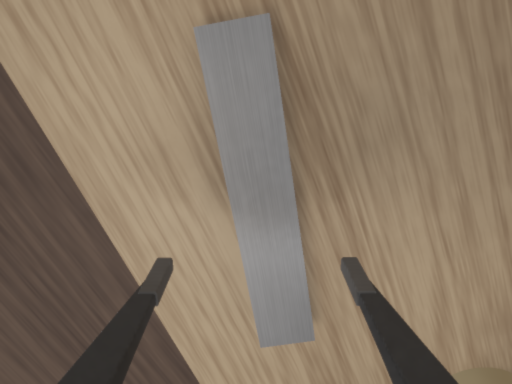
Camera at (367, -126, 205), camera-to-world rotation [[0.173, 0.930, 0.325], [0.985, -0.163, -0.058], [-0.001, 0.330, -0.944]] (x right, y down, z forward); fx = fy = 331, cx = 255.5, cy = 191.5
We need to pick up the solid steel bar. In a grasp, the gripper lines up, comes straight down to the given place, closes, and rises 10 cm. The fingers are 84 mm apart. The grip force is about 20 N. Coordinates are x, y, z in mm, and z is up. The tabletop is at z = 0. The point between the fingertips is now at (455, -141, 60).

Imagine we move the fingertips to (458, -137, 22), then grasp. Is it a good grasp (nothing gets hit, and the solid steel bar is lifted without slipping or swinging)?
No.

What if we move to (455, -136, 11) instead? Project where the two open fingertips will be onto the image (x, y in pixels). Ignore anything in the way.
(199, 222) and (331, 221)

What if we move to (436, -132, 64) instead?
(180, 231) and (359, 230)

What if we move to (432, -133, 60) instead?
(177, 220) and (352, 220)

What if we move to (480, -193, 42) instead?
(104, 298) and (248, 298)

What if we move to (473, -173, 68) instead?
(116, 313) and (283, 313)

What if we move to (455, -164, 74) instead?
(118, 288) and (299, 287)

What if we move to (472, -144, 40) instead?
(184, 272) and (330, 271)
